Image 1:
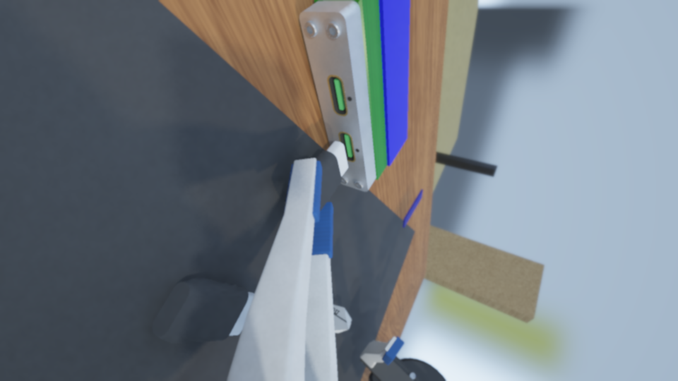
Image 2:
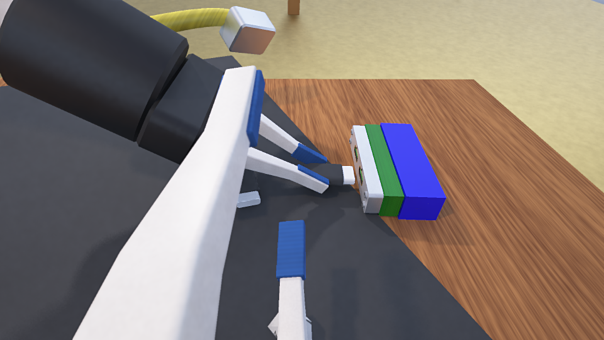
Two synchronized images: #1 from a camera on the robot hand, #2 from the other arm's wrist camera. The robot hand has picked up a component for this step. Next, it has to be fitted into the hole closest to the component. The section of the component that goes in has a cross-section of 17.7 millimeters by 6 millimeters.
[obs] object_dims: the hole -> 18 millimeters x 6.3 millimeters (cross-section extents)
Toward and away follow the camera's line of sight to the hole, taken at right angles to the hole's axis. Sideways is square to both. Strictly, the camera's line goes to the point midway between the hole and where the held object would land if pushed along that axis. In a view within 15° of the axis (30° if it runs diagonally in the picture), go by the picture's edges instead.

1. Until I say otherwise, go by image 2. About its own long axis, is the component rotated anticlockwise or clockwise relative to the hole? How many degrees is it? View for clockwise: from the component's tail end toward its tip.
0°
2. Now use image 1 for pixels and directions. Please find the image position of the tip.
(341, 155)
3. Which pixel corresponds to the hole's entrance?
(347, 147)
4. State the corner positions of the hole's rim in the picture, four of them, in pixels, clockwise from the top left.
(339, 131), (350, 134), (354, 162), (344, 159)
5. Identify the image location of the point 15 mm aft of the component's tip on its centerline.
(325, 175)
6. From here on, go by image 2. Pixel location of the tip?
(353, 175)
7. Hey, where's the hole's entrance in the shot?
(360, 175)
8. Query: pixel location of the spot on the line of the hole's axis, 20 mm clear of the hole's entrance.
(335, 174)
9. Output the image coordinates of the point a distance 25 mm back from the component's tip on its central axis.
(321, 174)
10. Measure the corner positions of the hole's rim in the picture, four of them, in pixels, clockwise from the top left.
(359, 165), (363, 180), (361, 186), (358, 171)
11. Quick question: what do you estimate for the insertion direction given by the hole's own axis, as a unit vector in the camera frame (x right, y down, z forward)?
[1.00, 0.04, 0.04]
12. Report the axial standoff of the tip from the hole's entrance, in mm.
6 mm
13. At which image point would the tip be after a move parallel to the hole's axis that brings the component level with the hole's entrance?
(360, 175)
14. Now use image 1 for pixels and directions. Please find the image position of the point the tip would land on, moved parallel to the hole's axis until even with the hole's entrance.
(347, 147)
